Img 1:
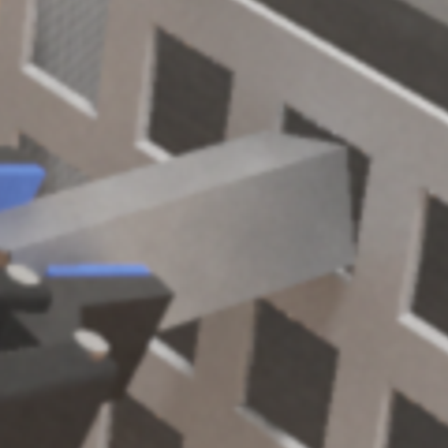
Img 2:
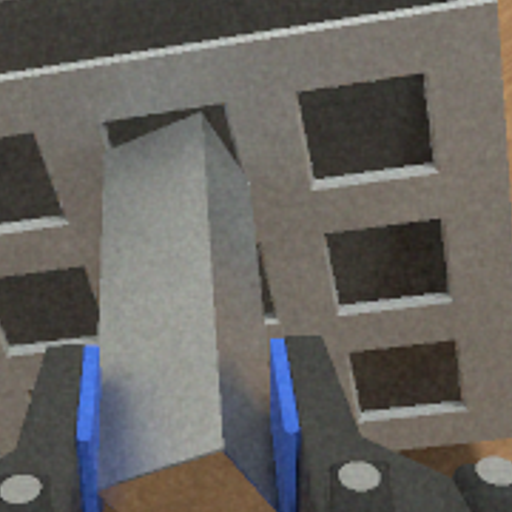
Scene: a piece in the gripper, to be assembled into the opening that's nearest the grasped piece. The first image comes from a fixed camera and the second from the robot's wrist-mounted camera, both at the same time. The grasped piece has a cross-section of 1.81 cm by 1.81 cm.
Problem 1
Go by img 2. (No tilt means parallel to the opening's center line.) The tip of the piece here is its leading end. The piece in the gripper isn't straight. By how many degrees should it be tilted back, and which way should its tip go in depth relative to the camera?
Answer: 2°, tip away from the camera
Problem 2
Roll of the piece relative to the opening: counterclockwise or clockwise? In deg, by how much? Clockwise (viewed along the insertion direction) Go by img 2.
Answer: counterclockwise, 15°
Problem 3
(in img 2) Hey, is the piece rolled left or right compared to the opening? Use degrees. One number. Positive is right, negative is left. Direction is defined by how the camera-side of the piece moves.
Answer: -15
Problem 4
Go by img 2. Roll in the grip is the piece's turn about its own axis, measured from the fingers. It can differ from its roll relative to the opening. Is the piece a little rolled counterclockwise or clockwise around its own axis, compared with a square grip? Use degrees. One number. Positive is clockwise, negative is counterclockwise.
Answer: -26
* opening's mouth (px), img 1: [314, 192]
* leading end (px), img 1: [310, 196]
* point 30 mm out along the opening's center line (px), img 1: [155, 229]
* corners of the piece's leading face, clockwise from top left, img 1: [265, 130], [347, 145], [356, 263], [275, 244]
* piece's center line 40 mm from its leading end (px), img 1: [102, 262]
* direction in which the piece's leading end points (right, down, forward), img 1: [0.80, -0.27, 0.54]
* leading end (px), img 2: [177, 166]
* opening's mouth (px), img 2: [175, 161]
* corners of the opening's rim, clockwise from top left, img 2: [102, 124], [223, 106], [245, 196], [131, 212]
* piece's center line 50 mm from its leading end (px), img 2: [187, 421]
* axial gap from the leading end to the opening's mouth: 0.9 mm
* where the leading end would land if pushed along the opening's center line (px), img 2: [177, 162]
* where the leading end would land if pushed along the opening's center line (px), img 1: [315, 195]
